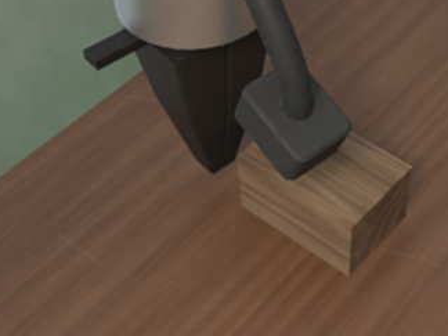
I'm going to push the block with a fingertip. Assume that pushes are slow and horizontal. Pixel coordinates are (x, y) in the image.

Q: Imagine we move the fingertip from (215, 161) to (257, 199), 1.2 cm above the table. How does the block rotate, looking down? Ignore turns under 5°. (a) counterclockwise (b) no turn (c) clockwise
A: a
